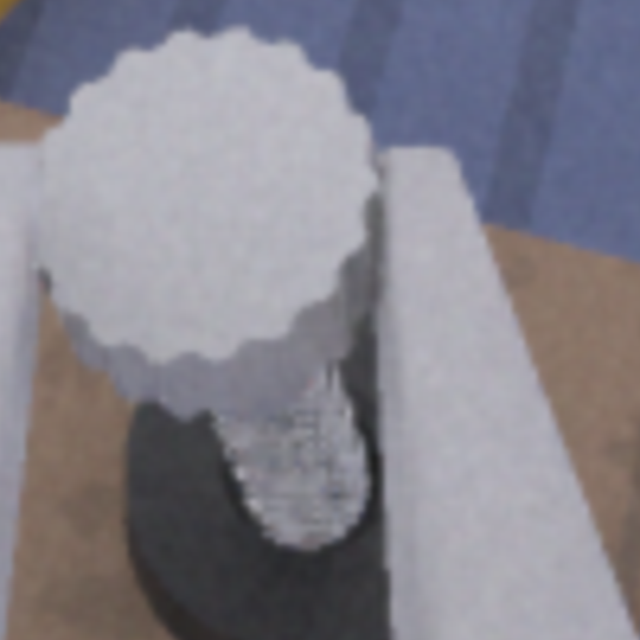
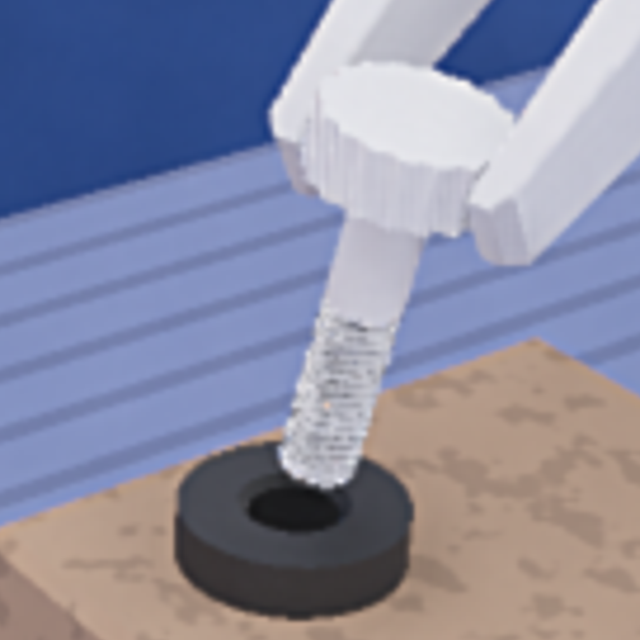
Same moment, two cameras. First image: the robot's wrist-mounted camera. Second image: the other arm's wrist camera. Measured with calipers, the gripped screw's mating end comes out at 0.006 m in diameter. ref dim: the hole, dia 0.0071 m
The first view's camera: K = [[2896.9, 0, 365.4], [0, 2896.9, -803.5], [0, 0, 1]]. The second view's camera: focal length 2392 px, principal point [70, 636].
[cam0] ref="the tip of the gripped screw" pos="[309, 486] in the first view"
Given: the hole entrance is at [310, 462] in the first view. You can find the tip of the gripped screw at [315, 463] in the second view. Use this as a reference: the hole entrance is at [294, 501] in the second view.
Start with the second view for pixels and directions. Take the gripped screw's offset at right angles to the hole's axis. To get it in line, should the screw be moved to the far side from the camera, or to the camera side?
To the camera side, 1.8 mm.

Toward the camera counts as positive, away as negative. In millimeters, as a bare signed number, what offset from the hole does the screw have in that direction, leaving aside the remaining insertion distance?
-1.8

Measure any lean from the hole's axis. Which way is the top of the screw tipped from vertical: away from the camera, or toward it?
toward

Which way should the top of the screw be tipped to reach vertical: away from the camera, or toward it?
away

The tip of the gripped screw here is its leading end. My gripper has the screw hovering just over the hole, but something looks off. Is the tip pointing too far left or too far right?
Too far left.

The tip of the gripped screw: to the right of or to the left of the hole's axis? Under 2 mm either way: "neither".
neither

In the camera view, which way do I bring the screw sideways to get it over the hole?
To the left
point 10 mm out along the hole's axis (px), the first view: [318, 364]
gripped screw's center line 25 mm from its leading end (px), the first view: [220, 242]
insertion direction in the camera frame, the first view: [-0.05, 0.75, 0.66]
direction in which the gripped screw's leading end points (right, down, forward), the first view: [0.13, 0.71, 0.69]
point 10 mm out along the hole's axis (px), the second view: [303, 385]
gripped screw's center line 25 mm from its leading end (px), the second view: [401, 175]
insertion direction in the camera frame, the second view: [-0.01, 0.82, 0.58]
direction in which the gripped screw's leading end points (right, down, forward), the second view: [-0.17, 0.75, 0.64]
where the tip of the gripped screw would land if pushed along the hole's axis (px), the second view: [313, 490]
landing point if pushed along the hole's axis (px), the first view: [307, 509]
